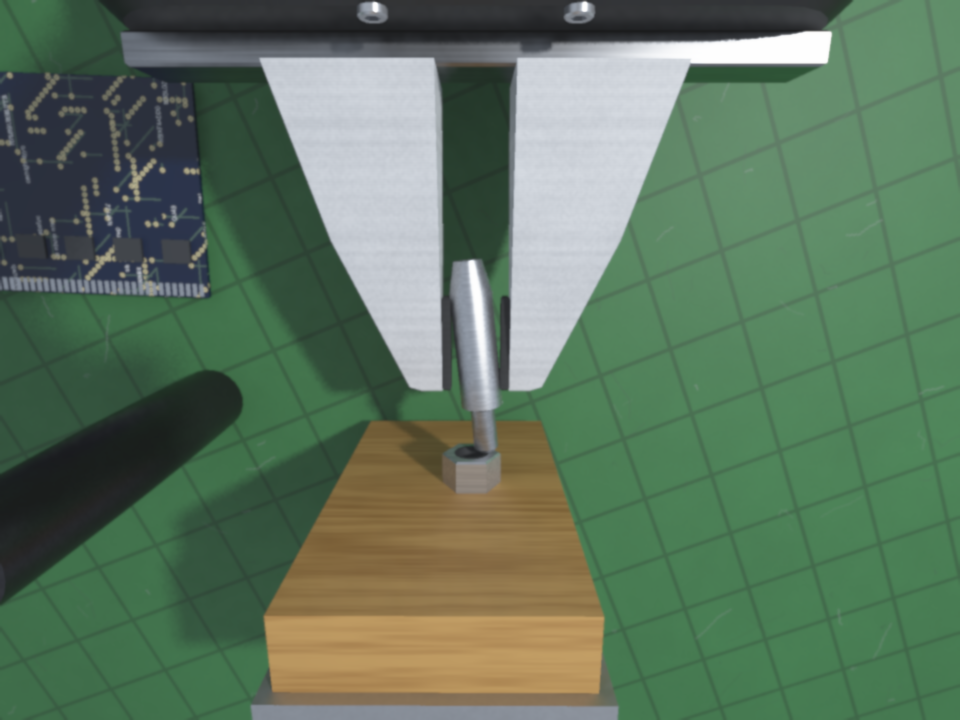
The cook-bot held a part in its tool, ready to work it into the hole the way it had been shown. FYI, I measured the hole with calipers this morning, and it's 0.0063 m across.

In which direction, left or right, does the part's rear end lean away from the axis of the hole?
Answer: Left
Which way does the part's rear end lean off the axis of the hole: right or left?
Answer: Left
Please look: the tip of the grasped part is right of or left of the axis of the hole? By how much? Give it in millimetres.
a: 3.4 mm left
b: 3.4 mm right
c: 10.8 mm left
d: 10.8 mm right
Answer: b
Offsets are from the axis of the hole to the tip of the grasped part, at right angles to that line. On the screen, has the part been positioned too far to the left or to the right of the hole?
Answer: It has been positioned too far to the right.
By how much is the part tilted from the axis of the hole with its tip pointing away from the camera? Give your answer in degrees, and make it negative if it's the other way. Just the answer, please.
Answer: -0.2
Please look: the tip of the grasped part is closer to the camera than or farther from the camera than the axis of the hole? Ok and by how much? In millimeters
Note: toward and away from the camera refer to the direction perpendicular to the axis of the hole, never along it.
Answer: 0.8 mm farther
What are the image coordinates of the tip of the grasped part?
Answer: [486, 449]
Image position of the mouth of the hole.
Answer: [471, 452]
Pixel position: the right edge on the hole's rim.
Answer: [485, 452]
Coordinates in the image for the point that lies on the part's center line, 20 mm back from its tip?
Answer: [478, 366]
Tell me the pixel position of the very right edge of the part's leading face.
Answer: [494, 449]
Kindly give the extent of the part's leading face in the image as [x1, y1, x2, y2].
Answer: [478, 446, 494, 453]
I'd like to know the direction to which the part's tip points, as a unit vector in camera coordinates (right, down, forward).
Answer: [0.10, 0.96, 0.24]
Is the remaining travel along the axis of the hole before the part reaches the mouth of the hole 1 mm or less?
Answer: Yes
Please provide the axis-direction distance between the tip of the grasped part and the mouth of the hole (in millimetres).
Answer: 0.3
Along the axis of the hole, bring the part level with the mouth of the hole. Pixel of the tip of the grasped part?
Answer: [486, 451]
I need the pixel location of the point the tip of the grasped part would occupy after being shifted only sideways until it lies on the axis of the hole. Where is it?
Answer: [471, 451]
